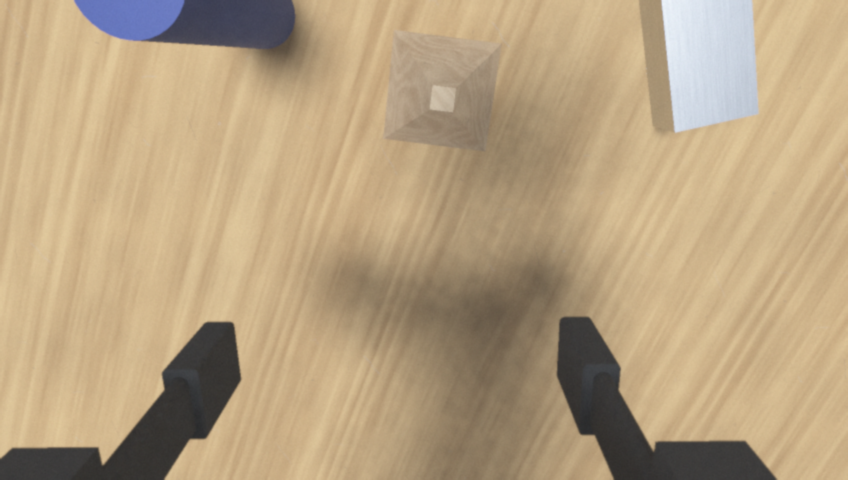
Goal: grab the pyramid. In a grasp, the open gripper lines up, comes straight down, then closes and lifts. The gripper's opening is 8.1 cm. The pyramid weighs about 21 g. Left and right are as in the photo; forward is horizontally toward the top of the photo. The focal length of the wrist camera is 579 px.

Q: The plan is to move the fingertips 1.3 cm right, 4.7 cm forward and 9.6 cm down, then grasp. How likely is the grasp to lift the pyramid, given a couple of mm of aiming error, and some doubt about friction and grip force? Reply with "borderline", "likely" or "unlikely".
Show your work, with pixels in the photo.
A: Open fingertips: (338, 123) and (547, 119)
Their height above the table: 2.6 cm
Way in: clear.
The fingers overlap it by 1.7 cm from their tips.
Width at the pads: 2.3 cm
Once gripped, the pads press on it about 25° from head-on.
Weight: about 21 g
Center of mass: (441, 94), 0.7 cm horizontally from the middle of where it's gripped
The pads can hold that.
Answer: likely
